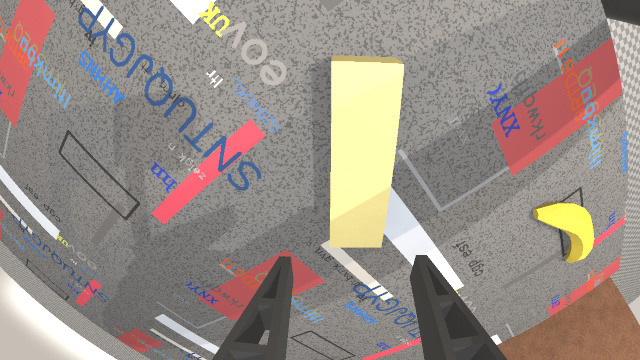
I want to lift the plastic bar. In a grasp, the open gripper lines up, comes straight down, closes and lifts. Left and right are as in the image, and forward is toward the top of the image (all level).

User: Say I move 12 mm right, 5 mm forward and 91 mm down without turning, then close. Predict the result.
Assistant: It's held firmly, and lifts cleanly.
